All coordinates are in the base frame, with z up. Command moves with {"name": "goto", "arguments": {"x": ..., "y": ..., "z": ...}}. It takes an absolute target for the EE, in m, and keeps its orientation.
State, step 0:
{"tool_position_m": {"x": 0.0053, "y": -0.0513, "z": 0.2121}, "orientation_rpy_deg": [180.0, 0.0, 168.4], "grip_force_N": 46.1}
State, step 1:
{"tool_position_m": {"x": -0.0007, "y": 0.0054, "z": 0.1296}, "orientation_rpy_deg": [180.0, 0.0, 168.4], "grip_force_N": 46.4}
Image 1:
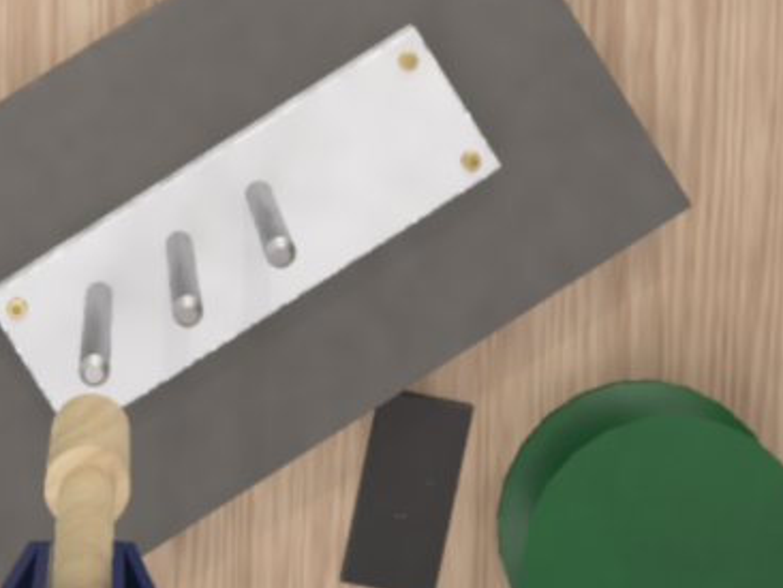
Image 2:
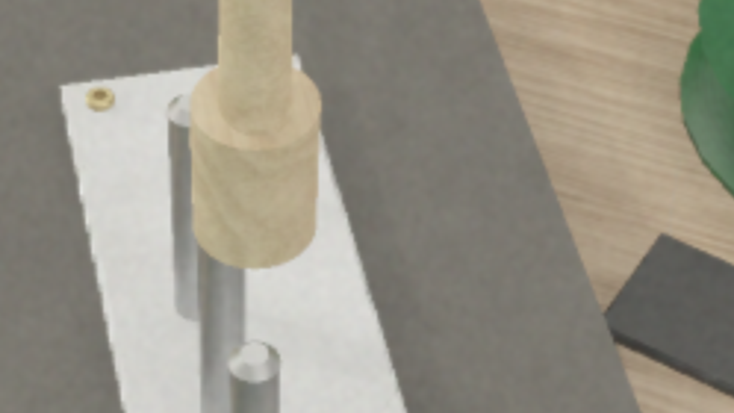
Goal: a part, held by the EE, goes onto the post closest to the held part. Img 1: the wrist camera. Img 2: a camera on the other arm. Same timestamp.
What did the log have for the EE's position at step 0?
{"x": 0.0053, "y": -0.0513, "z": 0.2121}

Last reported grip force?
46.4 N

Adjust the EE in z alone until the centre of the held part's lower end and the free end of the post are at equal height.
{"name": "goto", "arguments": {"x": -0.0007, "y": 0.0054, "z": 0.1073}}
